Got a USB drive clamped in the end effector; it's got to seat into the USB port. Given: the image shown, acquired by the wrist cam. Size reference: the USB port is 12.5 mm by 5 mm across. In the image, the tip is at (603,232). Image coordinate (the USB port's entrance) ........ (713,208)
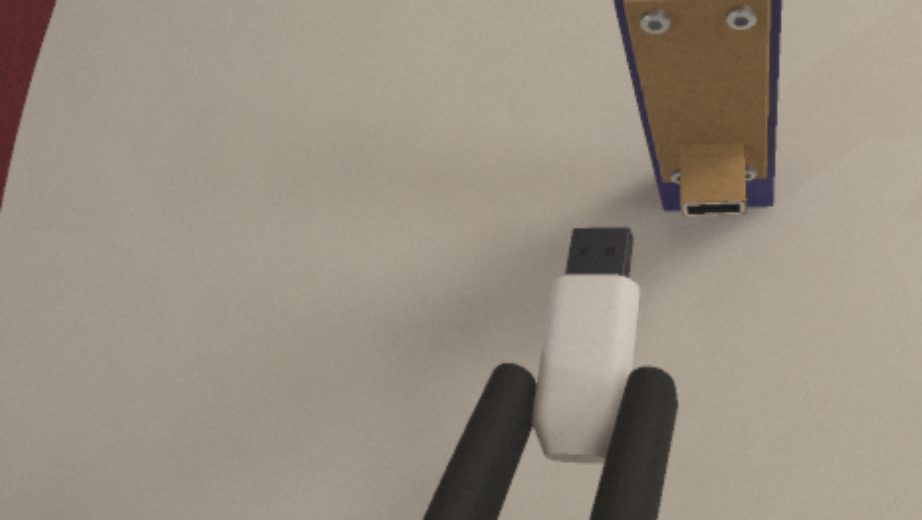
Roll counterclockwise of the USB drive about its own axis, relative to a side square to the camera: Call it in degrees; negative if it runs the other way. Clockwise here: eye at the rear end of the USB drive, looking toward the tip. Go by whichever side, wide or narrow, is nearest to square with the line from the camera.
18
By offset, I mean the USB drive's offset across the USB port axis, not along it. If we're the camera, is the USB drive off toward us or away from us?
toward us
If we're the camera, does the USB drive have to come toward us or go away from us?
away from us
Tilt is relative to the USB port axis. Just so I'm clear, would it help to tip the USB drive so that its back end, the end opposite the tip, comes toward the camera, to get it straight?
No
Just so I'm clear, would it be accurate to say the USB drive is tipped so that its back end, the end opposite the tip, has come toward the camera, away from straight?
Yes
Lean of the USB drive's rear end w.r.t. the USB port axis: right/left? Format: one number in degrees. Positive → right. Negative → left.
-5
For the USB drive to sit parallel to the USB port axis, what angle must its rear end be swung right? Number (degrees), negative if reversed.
5
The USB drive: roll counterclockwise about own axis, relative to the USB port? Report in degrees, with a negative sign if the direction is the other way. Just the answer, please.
4
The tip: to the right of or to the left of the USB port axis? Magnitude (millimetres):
left, 24.0 mm
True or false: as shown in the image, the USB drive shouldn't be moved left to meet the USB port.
True
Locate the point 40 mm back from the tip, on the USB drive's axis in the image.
(579,421)
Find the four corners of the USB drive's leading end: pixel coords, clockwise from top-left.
(572,227), (629,226), (634,238), (578,239)
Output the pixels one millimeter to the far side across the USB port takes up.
1.9
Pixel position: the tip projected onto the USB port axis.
(715,265)
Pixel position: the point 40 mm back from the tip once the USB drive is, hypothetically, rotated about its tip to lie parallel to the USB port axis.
(601,430)
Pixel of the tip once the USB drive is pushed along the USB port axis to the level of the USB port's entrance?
(605,170)
